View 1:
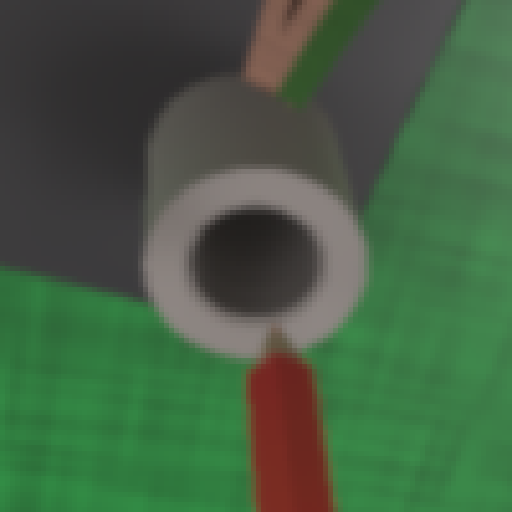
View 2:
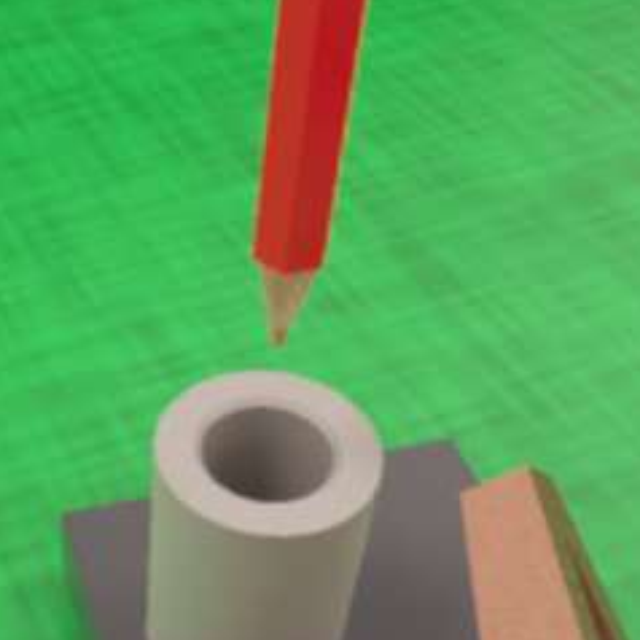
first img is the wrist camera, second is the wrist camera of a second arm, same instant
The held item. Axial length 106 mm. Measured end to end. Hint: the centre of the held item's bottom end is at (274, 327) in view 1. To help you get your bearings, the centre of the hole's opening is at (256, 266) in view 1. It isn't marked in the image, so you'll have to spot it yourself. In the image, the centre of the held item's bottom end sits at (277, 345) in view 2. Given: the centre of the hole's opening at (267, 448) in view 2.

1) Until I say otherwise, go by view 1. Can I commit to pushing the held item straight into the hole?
Yes. It's lined up and straight, so slide it straight in.
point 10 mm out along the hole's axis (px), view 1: (260, 306)
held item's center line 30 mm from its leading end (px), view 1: (294, 491)
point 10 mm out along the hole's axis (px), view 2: (276, 381)
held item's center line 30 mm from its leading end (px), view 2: (314, 71)
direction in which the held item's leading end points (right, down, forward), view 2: [0.05, 0.71, 0.70]
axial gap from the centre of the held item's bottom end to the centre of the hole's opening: 16.0 mm
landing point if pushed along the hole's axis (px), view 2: (262, 455)
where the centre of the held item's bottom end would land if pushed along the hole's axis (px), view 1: (266, 261)
